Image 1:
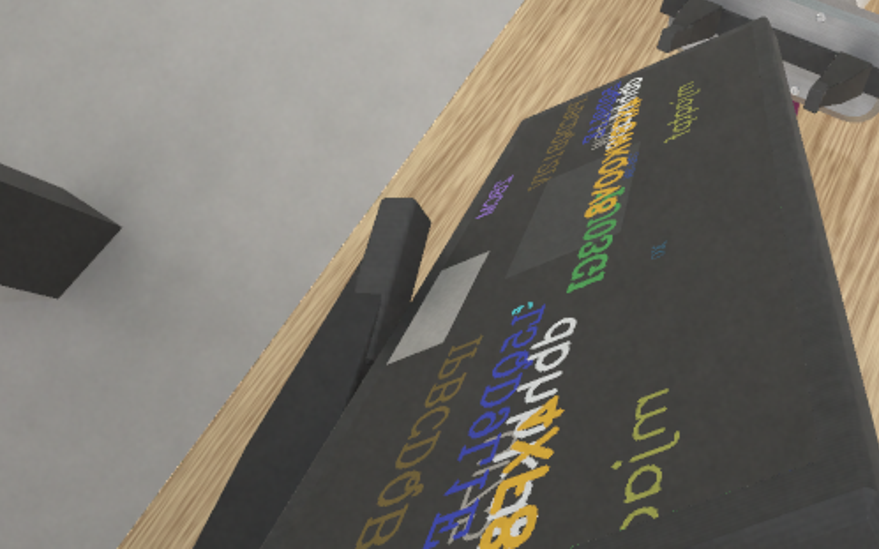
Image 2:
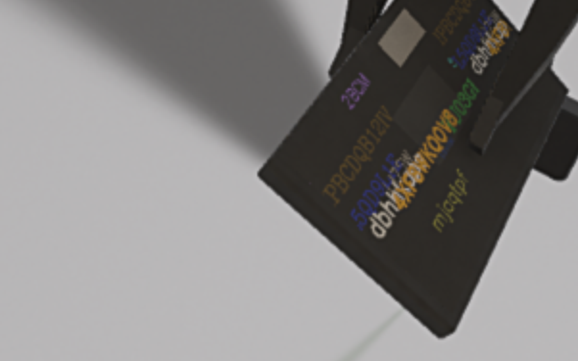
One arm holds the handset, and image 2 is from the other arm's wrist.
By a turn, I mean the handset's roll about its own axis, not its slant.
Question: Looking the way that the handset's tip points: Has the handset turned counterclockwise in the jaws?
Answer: yes

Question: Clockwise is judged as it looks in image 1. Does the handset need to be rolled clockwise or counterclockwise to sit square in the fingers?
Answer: clockwise

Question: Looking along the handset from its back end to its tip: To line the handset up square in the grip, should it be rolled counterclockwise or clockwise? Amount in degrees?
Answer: clockwise, 25 degrees

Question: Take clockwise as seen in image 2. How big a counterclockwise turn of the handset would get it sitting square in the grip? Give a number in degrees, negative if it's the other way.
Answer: 25
